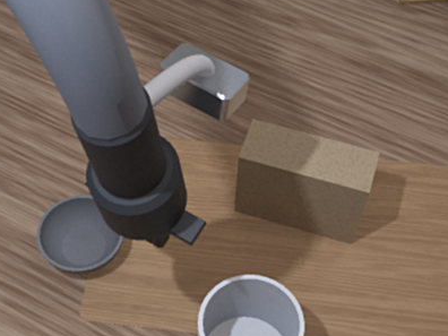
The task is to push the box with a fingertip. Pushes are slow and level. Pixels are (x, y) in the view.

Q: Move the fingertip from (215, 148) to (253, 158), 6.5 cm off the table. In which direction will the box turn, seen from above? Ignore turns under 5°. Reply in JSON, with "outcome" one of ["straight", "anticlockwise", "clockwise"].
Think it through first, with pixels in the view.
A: In the view, it goes mostly right.
The center of mass is at (303, 183). Projected to the push's height, it's at (305, 172).
The push's line passes through the center of mass.
Pushing right, through the center of mass, slides it with almost no turn.
Answer: {"outcome": "straight"}
